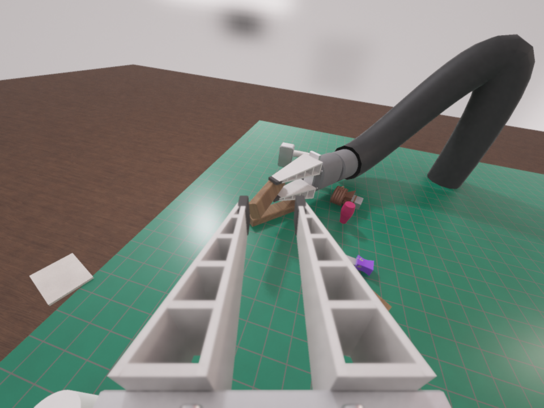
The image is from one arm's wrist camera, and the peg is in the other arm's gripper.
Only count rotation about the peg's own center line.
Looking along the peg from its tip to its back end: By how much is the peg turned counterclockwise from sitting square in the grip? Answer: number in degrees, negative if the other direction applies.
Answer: 21

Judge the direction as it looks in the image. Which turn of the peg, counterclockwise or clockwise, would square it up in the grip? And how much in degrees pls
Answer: 21 degrees clockwise

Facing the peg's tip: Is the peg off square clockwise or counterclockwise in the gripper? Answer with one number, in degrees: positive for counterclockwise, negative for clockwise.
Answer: 21

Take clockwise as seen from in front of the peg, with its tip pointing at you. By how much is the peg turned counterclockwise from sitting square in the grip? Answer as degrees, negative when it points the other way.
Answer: 21
